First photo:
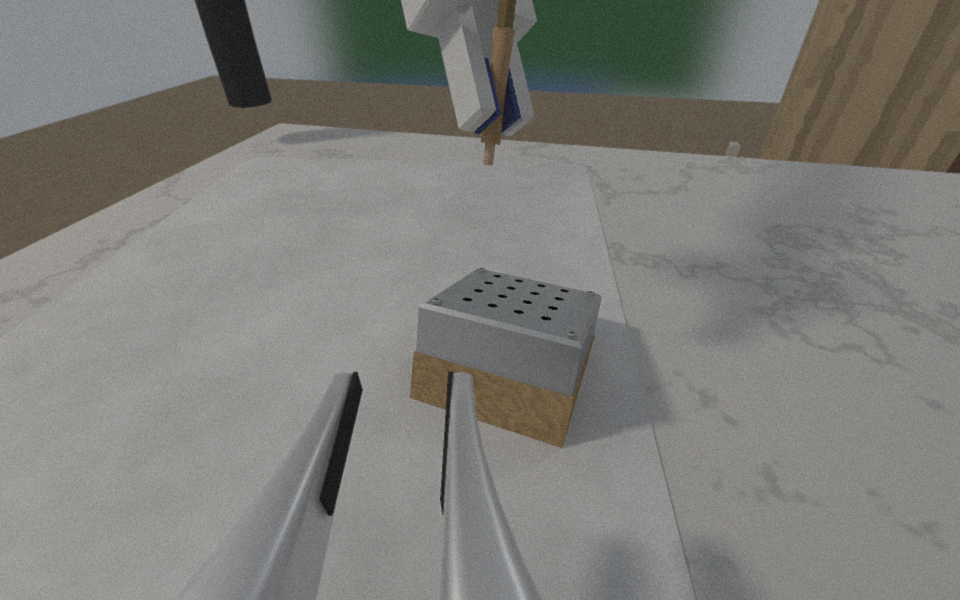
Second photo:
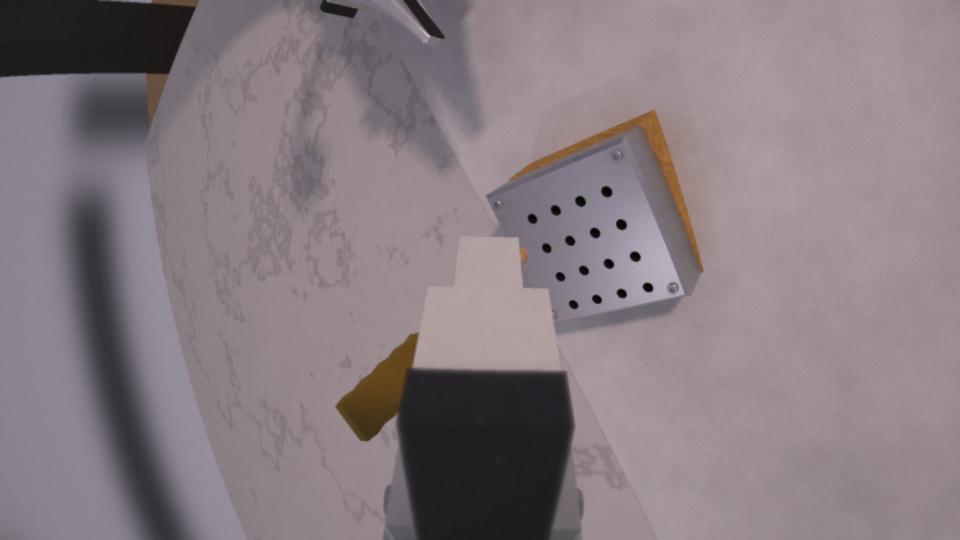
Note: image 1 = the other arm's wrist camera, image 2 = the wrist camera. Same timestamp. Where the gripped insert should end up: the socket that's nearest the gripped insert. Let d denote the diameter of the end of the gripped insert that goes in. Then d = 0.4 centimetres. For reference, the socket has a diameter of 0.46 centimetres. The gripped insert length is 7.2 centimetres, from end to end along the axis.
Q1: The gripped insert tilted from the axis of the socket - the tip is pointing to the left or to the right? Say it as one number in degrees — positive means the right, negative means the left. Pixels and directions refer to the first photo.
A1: -1
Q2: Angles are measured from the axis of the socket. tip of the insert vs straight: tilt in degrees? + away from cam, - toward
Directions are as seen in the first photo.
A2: -3°
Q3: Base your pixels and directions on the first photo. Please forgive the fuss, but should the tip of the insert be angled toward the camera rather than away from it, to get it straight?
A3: No
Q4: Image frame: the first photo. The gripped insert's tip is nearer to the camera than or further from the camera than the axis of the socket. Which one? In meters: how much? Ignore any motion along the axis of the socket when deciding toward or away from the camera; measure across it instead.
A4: 0.0029 m nearer
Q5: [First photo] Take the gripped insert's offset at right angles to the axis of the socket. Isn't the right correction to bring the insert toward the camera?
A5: No
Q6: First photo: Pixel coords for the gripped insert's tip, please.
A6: (487,165)
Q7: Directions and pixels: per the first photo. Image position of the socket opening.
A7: (467,299)
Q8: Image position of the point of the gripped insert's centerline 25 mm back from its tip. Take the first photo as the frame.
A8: (496,95)
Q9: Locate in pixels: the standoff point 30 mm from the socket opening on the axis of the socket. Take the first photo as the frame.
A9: (474,233)
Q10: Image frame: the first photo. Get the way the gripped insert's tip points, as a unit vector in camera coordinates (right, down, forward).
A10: [-0.12, 0.94, 0.31]
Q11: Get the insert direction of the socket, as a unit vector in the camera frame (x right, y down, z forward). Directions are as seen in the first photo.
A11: [-0.10, 0.93, 0.36]
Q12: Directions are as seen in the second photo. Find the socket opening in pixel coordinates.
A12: (606,191)
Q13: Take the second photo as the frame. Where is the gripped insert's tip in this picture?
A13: (523,253)
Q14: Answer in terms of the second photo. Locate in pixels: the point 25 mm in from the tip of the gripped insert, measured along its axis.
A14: (477,299)
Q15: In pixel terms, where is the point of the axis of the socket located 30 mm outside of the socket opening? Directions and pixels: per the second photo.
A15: (575,220)
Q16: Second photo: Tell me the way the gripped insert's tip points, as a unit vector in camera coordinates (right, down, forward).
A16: [0.52, -0.48, 0.71]
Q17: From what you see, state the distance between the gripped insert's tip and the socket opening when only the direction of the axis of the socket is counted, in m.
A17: 0.0585
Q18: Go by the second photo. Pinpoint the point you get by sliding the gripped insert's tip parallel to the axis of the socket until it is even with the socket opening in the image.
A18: (596,190)
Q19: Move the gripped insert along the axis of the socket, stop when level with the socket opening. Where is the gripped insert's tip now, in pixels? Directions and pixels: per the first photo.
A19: (473,302)
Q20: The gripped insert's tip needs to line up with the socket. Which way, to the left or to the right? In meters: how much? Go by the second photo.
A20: 0.0040 m right
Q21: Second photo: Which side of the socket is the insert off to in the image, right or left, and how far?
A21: Left, 4.0 mm
